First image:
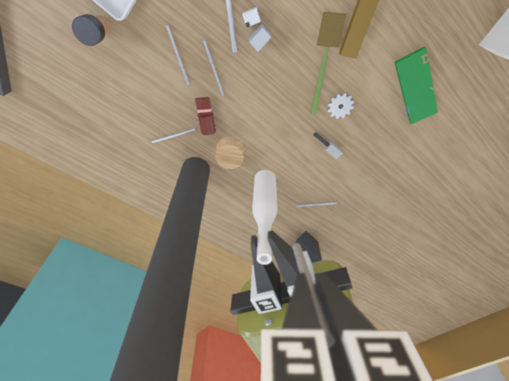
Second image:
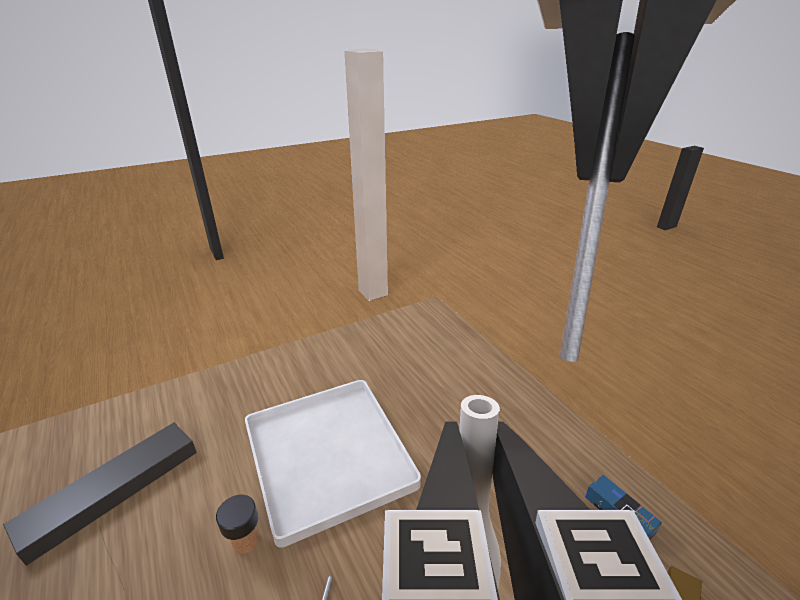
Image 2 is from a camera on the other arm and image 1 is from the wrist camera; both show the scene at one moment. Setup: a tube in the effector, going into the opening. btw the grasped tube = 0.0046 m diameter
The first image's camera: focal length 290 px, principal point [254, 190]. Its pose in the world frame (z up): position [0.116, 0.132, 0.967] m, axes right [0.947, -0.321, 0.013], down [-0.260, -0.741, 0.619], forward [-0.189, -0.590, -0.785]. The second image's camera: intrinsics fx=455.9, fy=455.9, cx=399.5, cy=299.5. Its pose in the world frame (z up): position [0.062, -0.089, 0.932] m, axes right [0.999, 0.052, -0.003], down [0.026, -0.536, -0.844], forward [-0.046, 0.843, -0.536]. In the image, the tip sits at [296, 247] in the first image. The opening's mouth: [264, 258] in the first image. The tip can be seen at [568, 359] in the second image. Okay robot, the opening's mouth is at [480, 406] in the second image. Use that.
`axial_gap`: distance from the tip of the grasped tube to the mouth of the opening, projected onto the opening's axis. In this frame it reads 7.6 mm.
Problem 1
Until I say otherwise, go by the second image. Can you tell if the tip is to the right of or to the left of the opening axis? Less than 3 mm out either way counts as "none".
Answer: Right

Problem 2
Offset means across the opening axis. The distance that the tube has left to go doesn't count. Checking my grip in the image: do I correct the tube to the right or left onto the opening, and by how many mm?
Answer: Left, 19.3 mm
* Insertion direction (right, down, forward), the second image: [0.00, 0.91, 0.41]
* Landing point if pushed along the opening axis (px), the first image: [295, 238]

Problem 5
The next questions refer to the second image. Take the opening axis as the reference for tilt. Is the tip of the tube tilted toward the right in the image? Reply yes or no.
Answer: no
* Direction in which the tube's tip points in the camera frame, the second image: [-0.14, 0.99, 0.09]

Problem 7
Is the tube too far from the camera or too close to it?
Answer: Too far from the camera, by 16.0 mm.

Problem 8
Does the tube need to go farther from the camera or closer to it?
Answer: Closer to the camera, by 16.0 mm.
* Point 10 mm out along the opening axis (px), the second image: [483, 371]

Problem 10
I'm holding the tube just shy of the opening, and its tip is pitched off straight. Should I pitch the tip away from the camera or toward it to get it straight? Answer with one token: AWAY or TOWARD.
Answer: AWAY

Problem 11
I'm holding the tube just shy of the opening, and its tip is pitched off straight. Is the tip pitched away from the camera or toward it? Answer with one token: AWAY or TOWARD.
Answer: TOWARD
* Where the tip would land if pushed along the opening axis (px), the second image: [564, 384]
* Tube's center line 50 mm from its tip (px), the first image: [311, 292]
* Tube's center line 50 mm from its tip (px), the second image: [603, 159]
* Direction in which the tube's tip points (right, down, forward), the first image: [0.03, -0.17, 0.98]

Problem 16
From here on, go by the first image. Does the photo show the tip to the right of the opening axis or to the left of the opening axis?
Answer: Right

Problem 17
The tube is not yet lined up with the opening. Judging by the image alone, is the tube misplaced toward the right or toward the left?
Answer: Toward the right

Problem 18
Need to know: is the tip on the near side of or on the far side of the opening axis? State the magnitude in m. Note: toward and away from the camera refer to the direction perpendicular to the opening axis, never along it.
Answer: Near side, 0.0155 m

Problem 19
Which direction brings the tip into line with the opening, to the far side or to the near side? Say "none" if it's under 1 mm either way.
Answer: Far side
